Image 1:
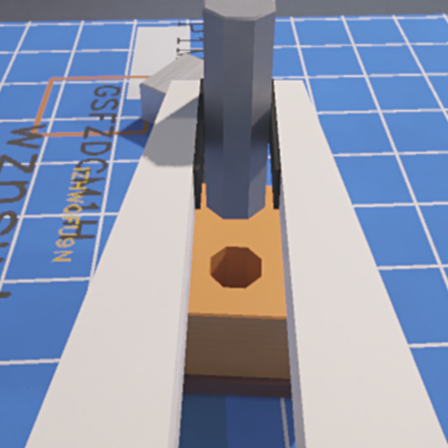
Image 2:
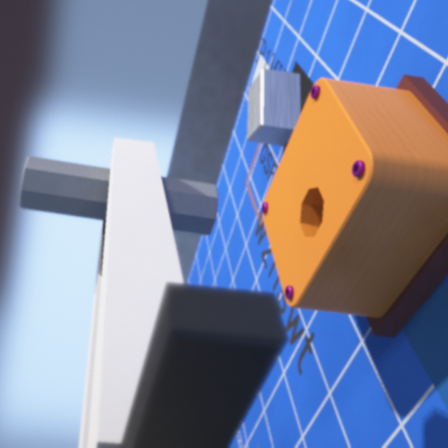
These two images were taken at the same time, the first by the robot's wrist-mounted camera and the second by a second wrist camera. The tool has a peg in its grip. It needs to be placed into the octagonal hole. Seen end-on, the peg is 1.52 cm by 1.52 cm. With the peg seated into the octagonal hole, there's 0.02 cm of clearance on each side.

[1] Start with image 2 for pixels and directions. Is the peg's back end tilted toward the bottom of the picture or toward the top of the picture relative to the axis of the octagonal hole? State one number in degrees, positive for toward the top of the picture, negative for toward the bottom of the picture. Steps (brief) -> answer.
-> Tip at (211, 210)
50 mm back along its center line: (47, 185)
If it were straight, that would be at (46, 189)
The difference has a component of 3.6 px toward the top of the picture
At about 3.37 px/mm, that's 3.6 / 3.37 = 1.1 mm
Its back end leans asin(1.1 / 50) = 1° that way, so its tip points toward the bottom of the picture
=> 1
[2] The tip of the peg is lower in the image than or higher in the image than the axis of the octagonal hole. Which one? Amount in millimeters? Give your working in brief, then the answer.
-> Tip at (211, 210), octagonal hole at (311, 212)
Gap along the axis ≈ 33.2 mm
Pushed straight in, it lands at (316, 224)
Its miss has a component of 11.5 px toward the bottom of the picture
Scale that way ≈ 3.2 px/mm
Offset = 11.5 / 3.2 = 3.6 mm
=> lower, 3.6 mm
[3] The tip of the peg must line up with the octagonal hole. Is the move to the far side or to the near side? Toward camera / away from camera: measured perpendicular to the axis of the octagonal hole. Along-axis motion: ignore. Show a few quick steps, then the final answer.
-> Image 2: tip at (211, 210), octagonal hole at (311, 212)
Image 1: tip at (235, 200), octagonal hole at (235, 266)
Let g be the gap along the axis, d the offset away from image 2's camera, and s the offset downward in image 2
s ≈ 3.6 mm
In image 2 it looks 28.2 mm out along the axis: 0.91 g + 0.42 d = 28.2
In image 1 it looks -0.2 mm across the axis (right is positive): -0.61 d - 0.79 s = -0.2
Solving: g = 33.0 mm, d = -4.3 mm
=> far side
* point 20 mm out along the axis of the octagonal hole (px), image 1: (236, 219)
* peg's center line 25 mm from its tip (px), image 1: (236, 122)
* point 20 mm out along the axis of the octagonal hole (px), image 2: (250, 204)
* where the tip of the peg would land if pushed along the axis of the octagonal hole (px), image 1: (235, 282)
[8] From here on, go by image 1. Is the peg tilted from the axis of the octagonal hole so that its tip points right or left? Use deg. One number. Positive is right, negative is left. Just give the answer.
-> -1
